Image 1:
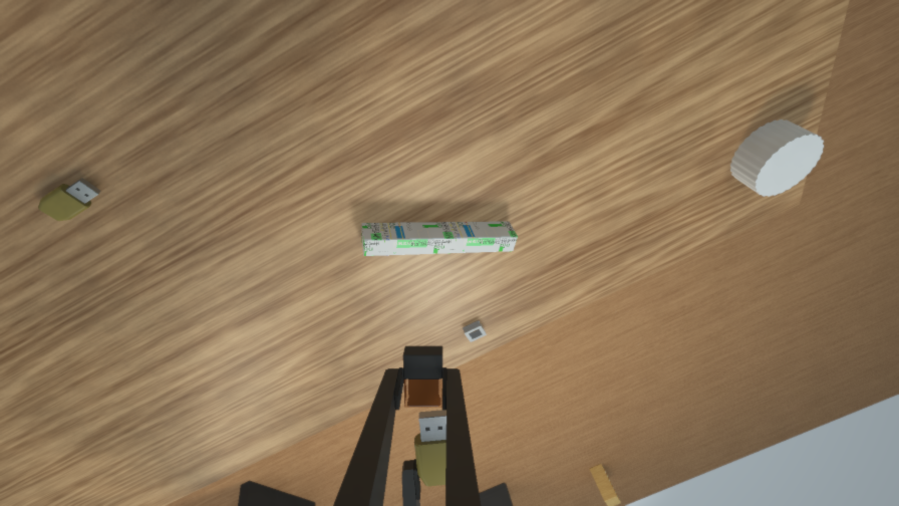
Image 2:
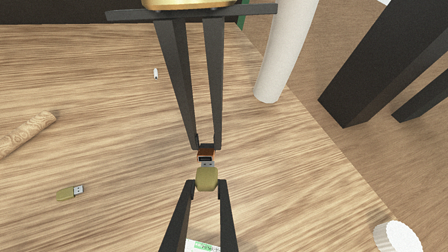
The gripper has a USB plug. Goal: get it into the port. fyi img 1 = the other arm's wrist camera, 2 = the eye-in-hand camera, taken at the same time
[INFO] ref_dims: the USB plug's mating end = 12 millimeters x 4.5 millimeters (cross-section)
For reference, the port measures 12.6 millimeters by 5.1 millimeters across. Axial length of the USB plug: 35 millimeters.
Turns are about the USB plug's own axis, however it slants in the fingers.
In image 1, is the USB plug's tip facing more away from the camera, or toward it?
Toward
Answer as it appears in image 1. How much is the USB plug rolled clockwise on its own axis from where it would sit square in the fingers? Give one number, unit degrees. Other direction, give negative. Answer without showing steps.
0
